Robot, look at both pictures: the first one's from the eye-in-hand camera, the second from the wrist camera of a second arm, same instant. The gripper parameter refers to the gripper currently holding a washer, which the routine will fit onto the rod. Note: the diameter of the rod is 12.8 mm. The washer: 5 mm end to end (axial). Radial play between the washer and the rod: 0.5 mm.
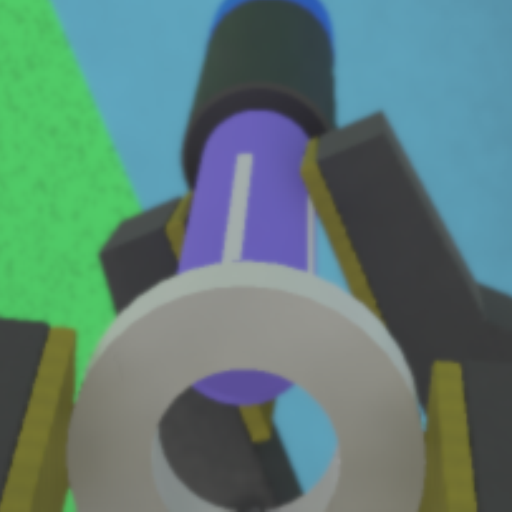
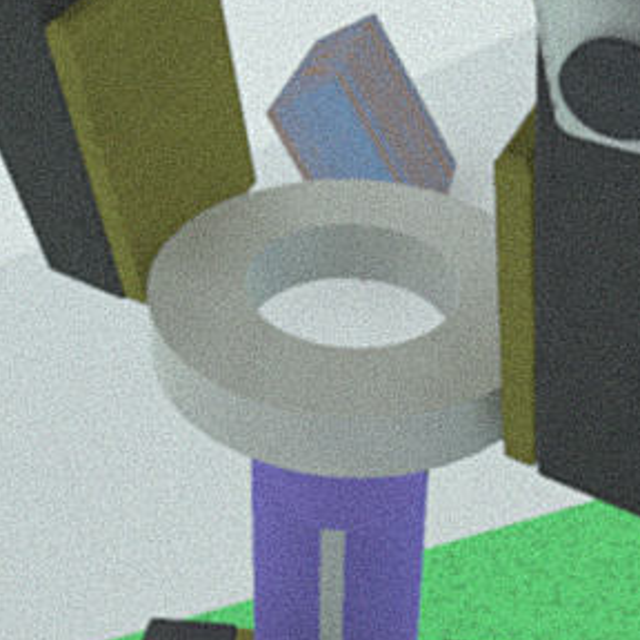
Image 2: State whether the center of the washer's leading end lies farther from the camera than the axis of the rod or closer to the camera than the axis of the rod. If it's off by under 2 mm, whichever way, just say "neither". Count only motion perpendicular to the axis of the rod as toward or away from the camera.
neither
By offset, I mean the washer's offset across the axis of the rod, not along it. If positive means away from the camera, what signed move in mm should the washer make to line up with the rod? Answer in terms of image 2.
+1.5 mm
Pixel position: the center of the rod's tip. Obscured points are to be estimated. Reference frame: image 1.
(240, 342)
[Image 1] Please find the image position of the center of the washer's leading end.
(248, 426)
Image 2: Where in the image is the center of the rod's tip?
(340, 445)
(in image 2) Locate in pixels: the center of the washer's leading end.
(350, 338)
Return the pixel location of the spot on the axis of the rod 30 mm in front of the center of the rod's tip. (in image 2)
(348, 62)
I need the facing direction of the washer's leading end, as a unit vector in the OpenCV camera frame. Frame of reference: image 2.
[-0.02, 0.90, 0.43]
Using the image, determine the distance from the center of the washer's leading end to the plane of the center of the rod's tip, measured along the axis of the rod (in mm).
10.7
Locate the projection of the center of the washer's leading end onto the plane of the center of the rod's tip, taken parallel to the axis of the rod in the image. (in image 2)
(347, 460)
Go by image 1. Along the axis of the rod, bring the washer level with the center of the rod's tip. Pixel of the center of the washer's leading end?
(254, 355)
